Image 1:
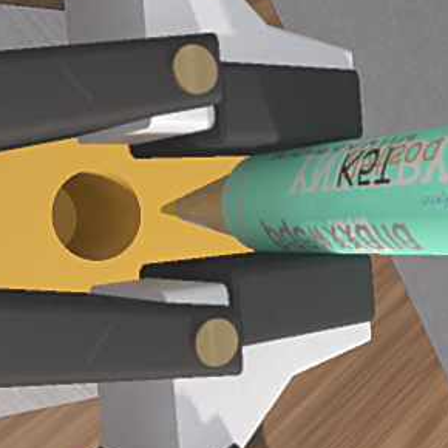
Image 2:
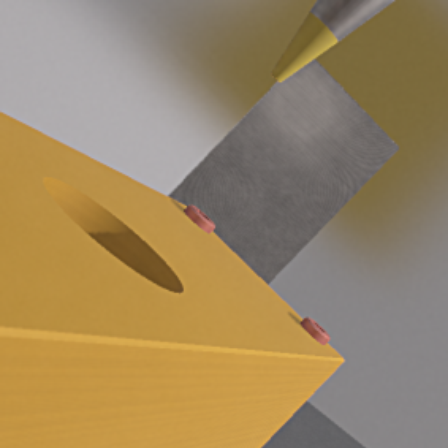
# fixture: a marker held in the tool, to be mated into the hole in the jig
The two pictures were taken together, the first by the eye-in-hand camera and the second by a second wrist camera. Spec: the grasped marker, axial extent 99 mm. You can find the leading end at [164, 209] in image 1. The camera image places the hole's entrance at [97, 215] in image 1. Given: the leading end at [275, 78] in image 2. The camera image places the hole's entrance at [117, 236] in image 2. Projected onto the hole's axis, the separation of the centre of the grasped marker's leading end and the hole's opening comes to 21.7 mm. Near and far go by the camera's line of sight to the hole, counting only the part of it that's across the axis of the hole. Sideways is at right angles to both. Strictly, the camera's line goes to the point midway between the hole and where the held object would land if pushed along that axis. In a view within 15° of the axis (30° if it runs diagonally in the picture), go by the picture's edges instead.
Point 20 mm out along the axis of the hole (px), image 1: [149, 212]
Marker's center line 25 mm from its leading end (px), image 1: [253, 203]
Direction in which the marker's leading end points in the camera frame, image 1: [-0.64, 0.01, 0.77]
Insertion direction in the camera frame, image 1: [-0.64, 0.00, 0.77]
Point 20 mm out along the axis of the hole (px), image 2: [260, 87]
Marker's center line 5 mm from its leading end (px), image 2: [310, 41]
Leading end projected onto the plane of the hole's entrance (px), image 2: [122, 236]
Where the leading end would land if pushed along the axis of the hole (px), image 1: [106, 212]
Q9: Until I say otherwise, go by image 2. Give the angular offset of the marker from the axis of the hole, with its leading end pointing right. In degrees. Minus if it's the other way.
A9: 0
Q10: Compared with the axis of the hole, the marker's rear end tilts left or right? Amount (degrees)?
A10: 0 degrees
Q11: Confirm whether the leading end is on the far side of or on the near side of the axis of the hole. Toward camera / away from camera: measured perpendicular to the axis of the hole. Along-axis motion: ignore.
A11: Far side
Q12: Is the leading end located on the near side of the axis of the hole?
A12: No
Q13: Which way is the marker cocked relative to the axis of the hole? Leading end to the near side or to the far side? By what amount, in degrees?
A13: 0 degrees
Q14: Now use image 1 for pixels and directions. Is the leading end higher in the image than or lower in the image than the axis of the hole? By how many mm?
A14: 0.3 mm higher
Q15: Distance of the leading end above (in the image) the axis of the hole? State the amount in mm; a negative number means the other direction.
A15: 0.3
